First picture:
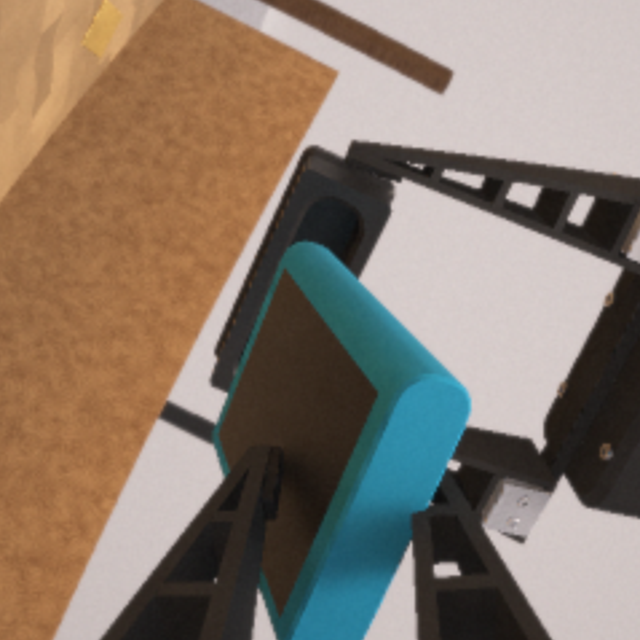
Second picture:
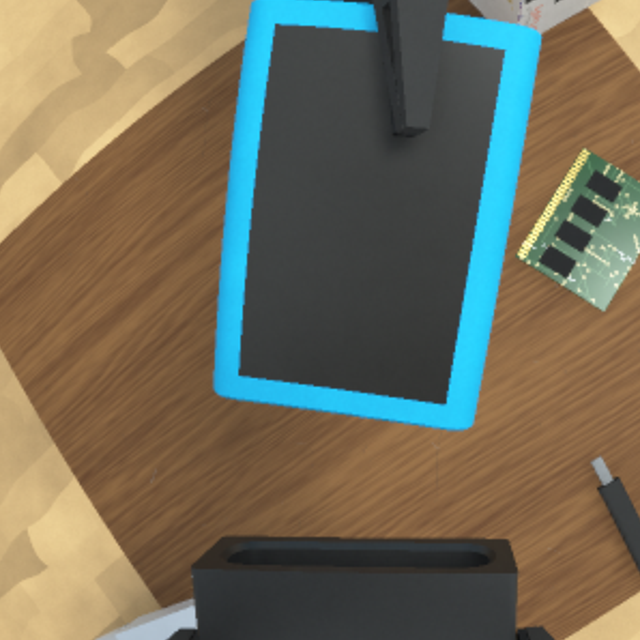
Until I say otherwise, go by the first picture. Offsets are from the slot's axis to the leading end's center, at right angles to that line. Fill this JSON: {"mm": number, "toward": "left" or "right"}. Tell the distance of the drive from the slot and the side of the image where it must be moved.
{"mm": 3.0, "toward": "right"}

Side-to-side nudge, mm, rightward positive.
3.0 mm

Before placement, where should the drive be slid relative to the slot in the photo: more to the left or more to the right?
It should be slid more to the right.

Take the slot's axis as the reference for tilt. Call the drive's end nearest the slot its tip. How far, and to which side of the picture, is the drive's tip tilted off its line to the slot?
15° to the left

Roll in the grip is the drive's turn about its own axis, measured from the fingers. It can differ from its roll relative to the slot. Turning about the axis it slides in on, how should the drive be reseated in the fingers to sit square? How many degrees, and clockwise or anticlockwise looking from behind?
27 degrees anticlockwise

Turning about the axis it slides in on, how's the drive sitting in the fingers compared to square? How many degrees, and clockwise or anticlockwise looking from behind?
27 degrees clockwise

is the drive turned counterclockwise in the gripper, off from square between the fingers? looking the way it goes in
no

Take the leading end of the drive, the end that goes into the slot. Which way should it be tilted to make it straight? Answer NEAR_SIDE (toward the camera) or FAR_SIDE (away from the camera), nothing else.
NEAR_SIDE

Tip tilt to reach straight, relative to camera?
6° toward the camera.

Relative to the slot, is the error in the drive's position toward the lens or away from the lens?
Away from the lens

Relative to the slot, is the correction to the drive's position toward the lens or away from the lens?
Toward the lens
